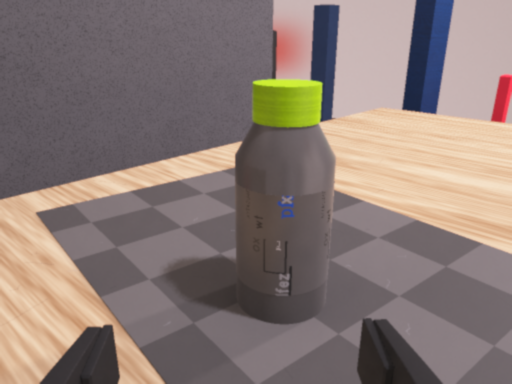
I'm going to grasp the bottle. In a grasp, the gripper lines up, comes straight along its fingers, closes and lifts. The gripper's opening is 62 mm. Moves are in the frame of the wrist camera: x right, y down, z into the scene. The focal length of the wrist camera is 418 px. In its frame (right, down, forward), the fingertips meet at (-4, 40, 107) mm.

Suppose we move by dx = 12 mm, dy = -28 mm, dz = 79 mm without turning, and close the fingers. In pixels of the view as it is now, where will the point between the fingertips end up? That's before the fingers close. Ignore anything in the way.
(273, 218)

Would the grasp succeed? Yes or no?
Yes

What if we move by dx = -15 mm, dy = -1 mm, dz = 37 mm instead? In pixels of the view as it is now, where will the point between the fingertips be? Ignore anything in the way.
(201, 305)

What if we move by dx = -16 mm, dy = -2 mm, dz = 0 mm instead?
(178, 340)

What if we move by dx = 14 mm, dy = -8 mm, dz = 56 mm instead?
(280, 273)

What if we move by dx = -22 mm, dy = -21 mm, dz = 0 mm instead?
(152, 264)

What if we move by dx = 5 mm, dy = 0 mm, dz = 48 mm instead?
(256, 299)

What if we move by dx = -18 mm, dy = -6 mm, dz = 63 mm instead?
(202, 274)

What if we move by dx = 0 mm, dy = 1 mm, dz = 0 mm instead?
(239, 351)
